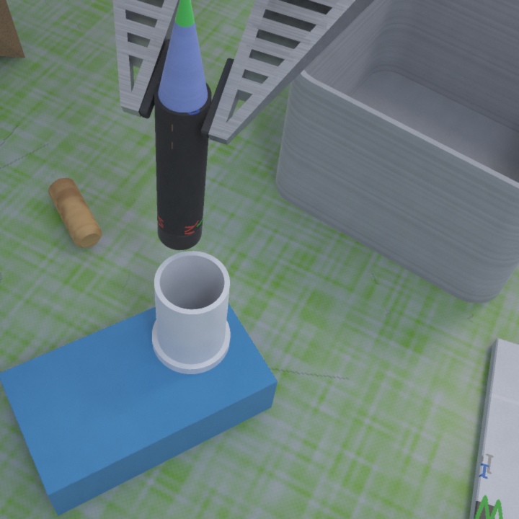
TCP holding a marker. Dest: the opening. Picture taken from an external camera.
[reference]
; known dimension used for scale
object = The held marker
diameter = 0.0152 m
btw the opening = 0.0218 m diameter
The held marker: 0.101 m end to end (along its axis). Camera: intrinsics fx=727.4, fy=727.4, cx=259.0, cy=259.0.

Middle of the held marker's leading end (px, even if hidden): (179, 233)
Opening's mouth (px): (192, 281)
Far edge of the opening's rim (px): (192, 255)
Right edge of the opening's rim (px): (224, 281)
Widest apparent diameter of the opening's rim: 65 px
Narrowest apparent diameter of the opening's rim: 54 px
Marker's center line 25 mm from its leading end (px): (180, 190)
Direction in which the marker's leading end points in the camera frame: [-0.11, 0.51, 0.86]
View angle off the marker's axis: 33 deg
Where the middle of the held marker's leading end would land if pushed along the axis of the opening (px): (179, 239)
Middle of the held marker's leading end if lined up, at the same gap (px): (192, 275)

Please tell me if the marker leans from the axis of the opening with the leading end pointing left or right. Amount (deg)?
1 deg left

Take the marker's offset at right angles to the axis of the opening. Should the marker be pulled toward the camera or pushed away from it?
pulled

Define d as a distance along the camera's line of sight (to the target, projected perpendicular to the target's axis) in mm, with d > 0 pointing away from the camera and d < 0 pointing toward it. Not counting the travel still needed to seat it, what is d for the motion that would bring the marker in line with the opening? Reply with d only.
-17.5

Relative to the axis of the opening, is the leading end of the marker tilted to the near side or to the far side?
Far side

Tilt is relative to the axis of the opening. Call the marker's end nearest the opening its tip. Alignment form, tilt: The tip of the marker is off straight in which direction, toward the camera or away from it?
The tip is off straight by 4° away from the camera.
